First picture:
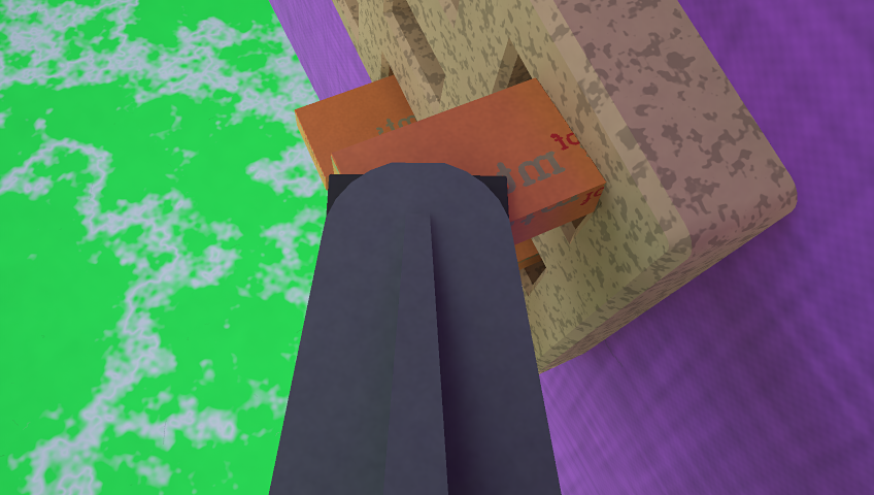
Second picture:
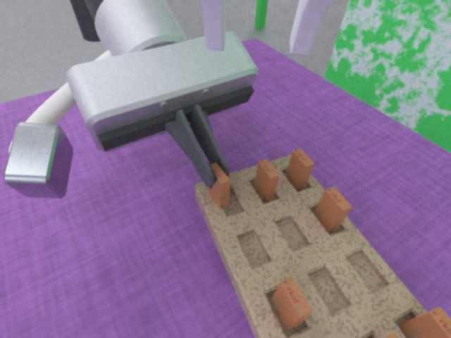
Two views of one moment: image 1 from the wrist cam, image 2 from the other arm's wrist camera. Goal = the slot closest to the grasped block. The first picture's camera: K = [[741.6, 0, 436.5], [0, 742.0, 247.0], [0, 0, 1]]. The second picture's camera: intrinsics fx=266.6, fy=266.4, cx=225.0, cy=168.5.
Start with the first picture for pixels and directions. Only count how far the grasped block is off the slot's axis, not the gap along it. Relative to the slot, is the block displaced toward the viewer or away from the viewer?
Toward the viewer
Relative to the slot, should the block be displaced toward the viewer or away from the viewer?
Away from the viewer
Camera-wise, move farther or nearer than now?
Farther
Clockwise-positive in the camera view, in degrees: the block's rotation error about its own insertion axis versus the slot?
-9°
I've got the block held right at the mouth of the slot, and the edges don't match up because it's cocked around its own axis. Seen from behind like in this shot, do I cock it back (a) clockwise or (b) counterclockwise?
a
